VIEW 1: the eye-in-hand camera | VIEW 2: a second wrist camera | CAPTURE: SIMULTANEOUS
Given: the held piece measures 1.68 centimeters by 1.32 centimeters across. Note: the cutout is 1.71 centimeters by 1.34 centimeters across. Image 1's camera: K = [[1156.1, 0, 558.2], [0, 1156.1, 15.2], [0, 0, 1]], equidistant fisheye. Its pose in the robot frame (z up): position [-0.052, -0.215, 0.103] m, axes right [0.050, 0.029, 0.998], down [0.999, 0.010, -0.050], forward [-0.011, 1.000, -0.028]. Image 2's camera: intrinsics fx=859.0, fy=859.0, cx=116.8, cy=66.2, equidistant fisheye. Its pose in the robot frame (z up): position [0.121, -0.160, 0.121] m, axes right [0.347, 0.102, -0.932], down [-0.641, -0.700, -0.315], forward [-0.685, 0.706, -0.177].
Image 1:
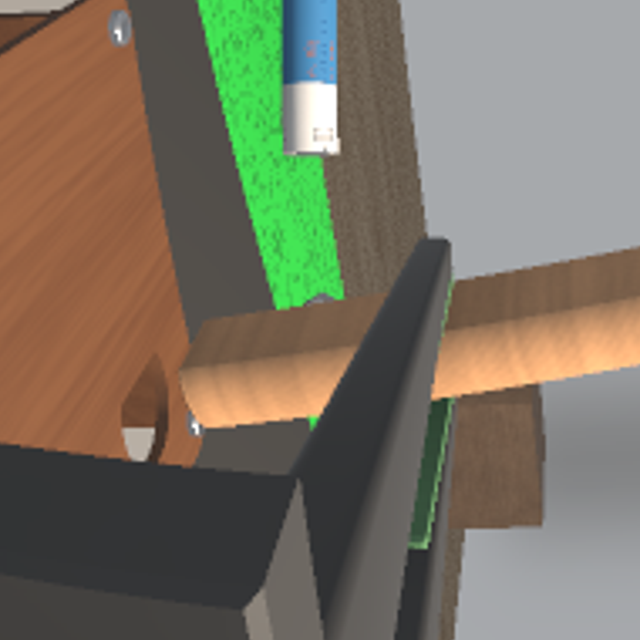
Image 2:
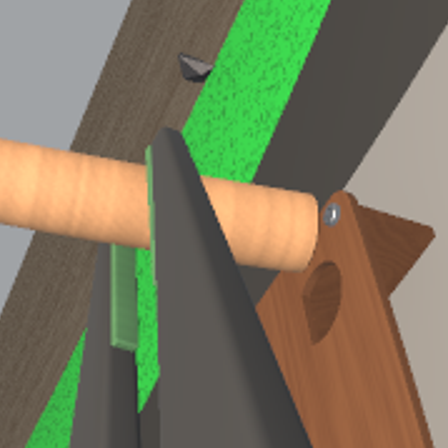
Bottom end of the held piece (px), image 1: [200, 371]
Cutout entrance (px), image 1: [146, 408]
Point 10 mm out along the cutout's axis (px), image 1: [216, 410]
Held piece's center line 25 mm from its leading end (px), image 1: [362, 349]
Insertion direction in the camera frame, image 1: [-1.00, 0.05, 0.03]
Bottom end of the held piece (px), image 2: [304, 234]
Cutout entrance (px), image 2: [318, 302]
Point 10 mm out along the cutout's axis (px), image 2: [274, 291]
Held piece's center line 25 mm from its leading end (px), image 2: [187, 215]
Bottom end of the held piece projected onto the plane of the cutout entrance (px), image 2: [314, 237]
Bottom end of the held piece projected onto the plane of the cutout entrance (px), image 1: [185, 371]
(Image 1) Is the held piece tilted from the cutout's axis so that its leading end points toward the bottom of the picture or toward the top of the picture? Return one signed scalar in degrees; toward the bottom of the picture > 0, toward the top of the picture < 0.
+8
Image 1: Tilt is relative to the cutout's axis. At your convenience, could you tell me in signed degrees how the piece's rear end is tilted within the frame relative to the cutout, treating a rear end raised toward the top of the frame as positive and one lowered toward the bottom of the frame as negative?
+8°
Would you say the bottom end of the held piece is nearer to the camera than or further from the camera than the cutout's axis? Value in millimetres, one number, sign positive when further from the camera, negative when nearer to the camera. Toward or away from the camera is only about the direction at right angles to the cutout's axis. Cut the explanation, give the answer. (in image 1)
+15.1
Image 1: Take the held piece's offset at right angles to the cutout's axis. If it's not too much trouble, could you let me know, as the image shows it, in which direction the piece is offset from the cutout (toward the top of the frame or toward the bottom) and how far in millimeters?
Toward the top of the frame, 5.4 mm
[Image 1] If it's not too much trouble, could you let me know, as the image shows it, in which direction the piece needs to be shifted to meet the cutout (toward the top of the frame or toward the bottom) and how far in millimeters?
Toward the bottom of the frame, 5.4 mm
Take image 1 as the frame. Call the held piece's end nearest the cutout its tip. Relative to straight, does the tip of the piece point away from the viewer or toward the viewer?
away
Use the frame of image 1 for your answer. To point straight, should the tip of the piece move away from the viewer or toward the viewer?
toward
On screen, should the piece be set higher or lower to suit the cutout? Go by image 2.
lower
